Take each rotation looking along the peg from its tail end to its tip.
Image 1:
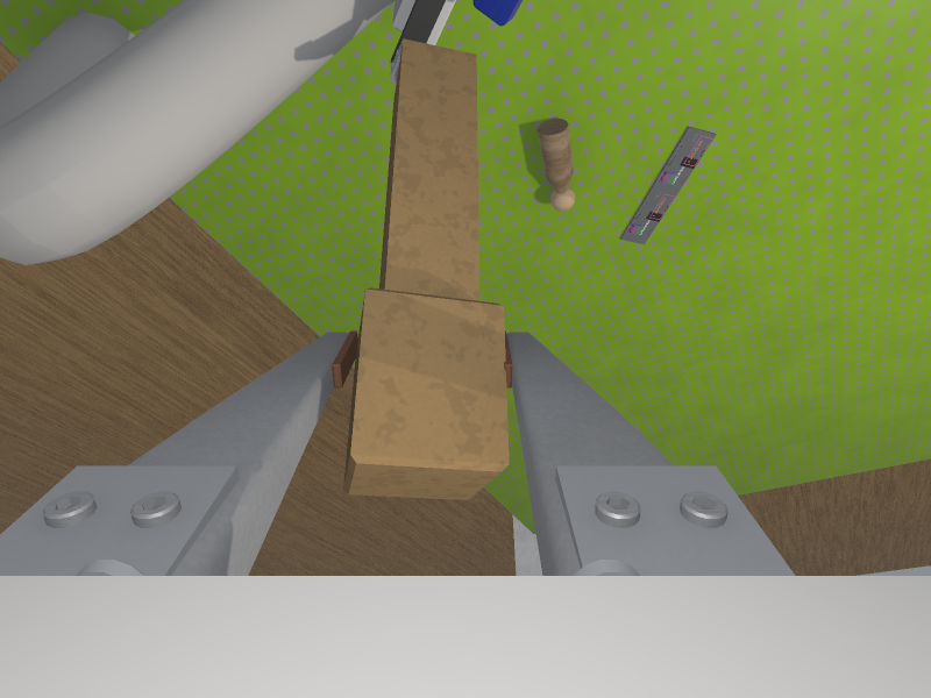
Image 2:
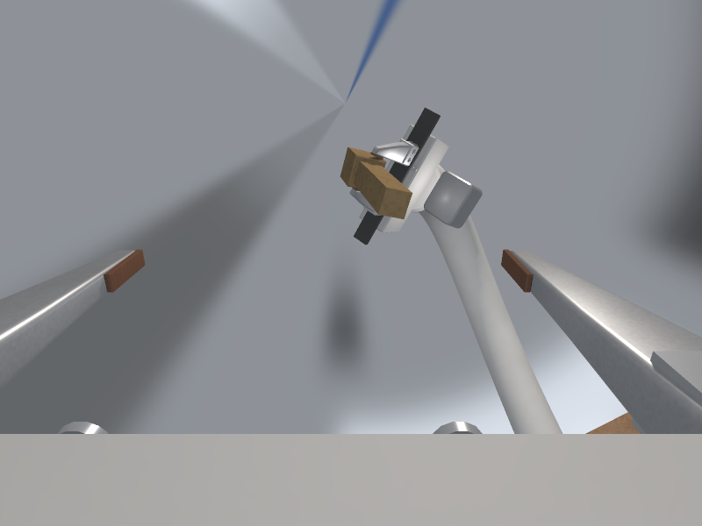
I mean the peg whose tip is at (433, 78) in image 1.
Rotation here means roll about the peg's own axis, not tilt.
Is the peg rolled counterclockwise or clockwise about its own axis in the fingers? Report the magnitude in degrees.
clockwise, 13 degrees
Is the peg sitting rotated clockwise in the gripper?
yes
